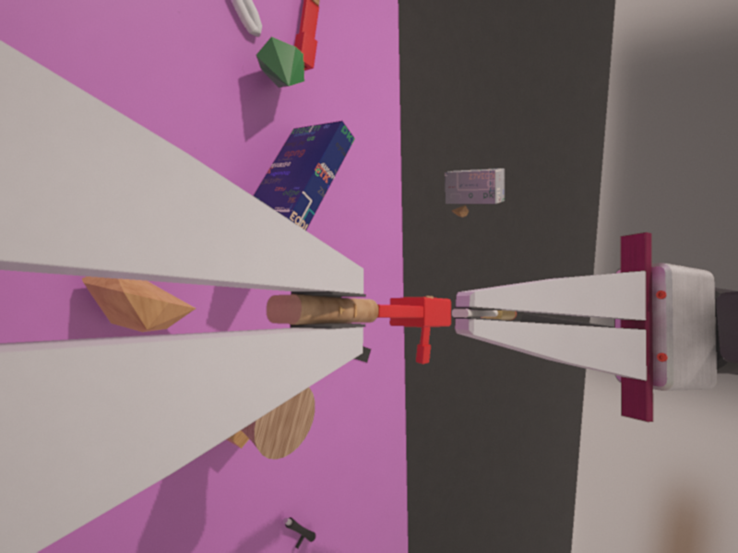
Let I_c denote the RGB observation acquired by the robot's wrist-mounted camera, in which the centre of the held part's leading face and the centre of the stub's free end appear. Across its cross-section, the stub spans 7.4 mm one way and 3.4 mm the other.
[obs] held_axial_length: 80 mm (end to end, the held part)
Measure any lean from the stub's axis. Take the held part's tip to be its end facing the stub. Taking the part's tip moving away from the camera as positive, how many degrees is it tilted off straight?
-5°

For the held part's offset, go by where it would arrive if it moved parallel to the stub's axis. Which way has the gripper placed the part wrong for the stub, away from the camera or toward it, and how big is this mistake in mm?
Away from the camera, 2.6 mm.

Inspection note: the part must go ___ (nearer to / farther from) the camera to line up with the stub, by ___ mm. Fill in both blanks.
Nearer to, 2.6 mm
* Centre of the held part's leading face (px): [433, 312]
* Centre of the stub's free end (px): [460, 313]
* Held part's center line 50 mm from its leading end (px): [357, 310]
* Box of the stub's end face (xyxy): [452, 309, 468, 317]
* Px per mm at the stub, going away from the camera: 2.2
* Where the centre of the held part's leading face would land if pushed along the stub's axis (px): [454, 312]
